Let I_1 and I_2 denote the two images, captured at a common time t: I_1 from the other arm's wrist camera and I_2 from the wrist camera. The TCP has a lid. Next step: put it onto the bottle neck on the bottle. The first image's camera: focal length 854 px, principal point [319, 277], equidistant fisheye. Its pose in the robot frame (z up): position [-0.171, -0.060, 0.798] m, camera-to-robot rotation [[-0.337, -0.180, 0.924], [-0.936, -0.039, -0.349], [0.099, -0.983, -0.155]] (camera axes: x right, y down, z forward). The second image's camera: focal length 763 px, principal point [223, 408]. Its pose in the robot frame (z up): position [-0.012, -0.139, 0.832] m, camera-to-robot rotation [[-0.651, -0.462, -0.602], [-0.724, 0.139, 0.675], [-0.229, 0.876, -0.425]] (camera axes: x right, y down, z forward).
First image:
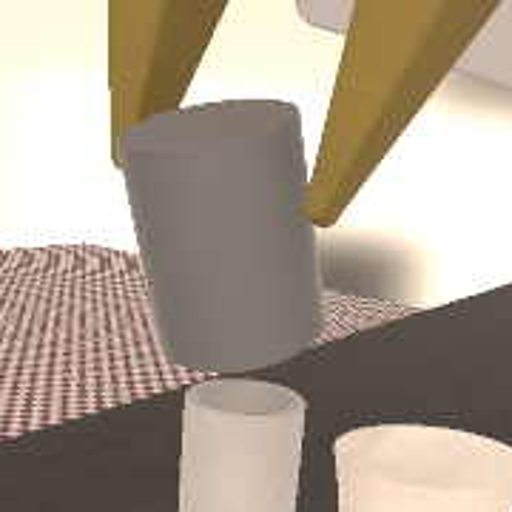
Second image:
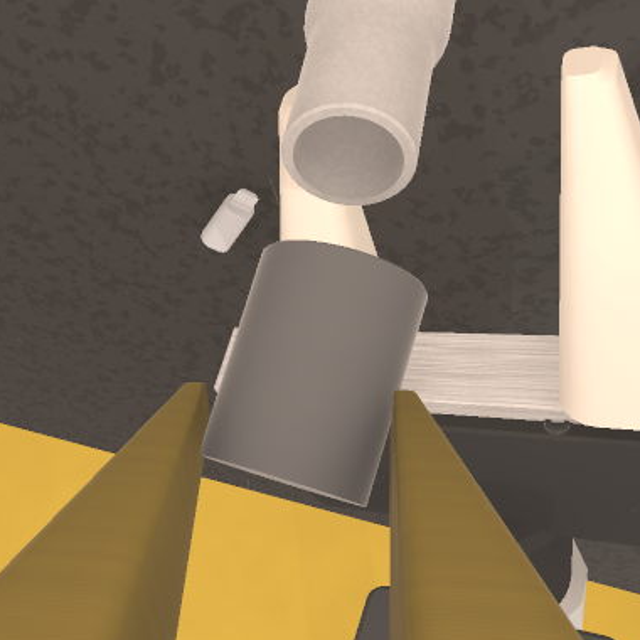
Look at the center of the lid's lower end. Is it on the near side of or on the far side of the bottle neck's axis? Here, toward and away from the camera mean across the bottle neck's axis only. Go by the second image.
far side
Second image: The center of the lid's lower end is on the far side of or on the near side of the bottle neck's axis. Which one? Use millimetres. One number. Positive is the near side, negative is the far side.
-8
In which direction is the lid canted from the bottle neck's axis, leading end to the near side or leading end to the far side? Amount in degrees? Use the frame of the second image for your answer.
near side, 20°
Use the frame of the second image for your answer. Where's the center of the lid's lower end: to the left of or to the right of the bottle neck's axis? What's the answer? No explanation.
right
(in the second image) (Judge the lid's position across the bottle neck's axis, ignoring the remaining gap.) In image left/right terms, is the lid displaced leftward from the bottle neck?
No
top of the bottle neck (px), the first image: [245, 395]
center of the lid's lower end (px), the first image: [242, 329]
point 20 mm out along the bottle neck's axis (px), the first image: [258, 251]
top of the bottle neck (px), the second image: [347, 160]
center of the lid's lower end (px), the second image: [343, 275]
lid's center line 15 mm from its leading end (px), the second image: [308, 389]
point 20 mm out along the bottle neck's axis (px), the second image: [318, 293]
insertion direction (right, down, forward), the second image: [0.23, -0.88, 0.43]
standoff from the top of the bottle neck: 11 mm
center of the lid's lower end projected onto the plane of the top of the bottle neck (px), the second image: [357, 206]
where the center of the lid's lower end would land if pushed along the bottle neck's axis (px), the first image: [235, 413]
